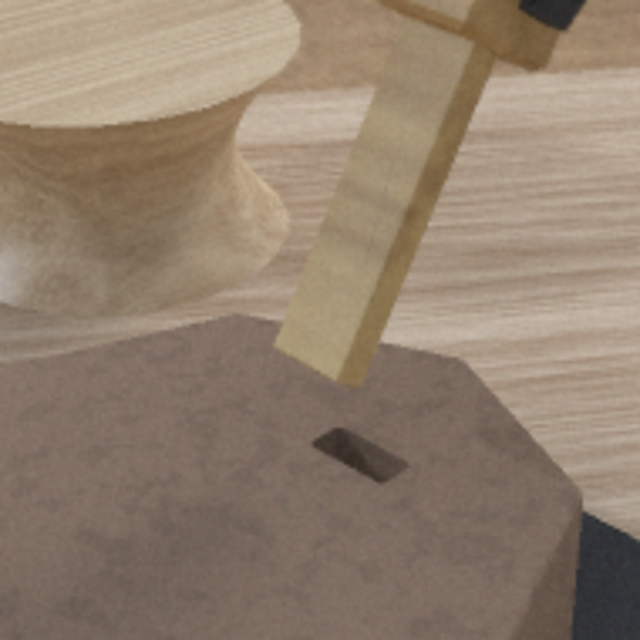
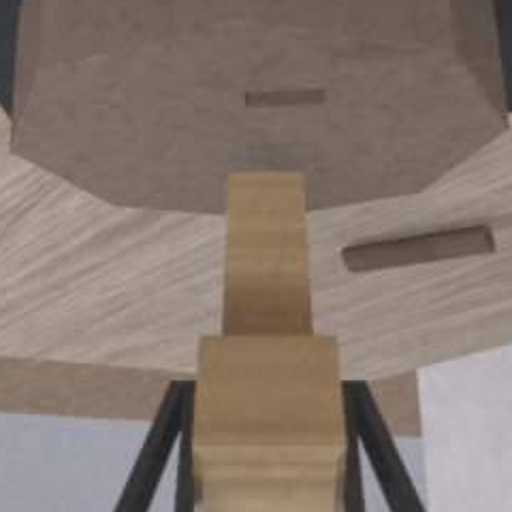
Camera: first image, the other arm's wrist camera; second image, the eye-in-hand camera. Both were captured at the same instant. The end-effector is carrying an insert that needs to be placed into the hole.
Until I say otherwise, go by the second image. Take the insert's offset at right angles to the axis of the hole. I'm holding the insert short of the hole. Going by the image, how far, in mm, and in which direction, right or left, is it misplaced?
3 mm, left
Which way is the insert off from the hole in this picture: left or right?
left
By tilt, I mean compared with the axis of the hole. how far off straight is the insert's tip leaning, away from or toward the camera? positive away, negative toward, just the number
+34°
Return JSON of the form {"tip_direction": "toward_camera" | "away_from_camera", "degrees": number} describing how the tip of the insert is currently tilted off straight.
{"tip_direction": "away_from_camera", "degrees": 34}
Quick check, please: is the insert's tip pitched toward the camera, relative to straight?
No
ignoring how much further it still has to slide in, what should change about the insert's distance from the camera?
make it closer
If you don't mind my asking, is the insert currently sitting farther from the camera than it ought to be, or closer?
farther
